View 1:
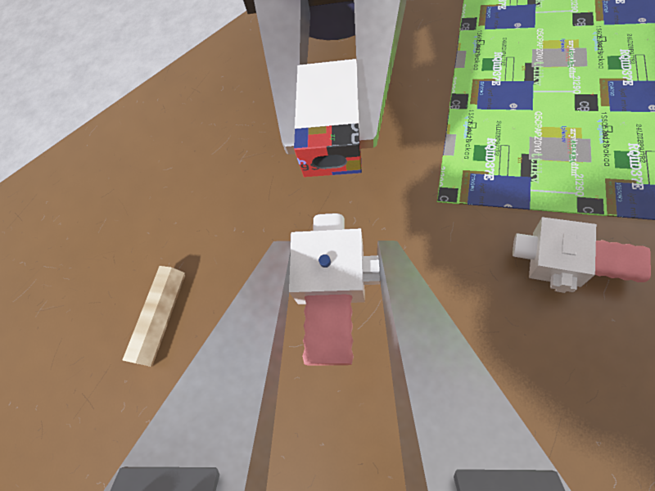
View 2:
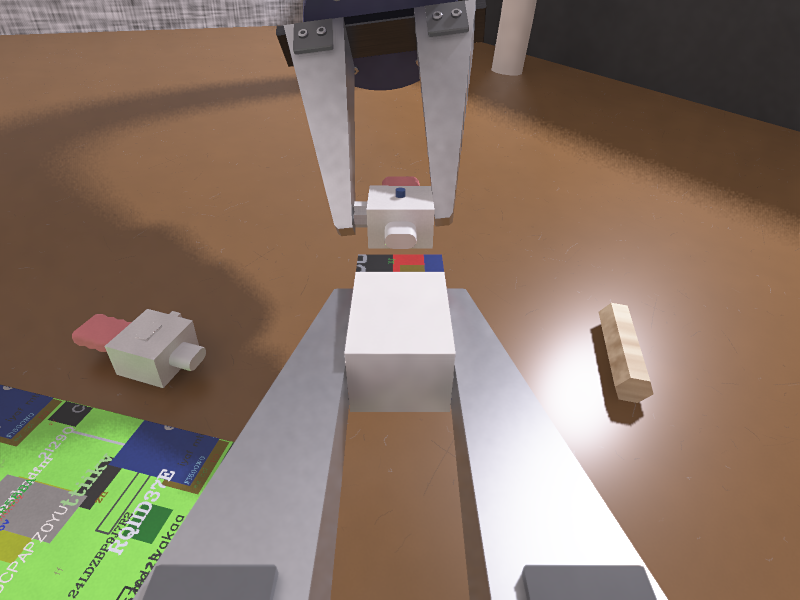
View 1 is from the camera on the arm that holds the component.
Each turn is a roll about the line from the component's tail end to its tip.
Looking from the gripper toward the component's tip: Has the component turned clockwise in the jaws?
no
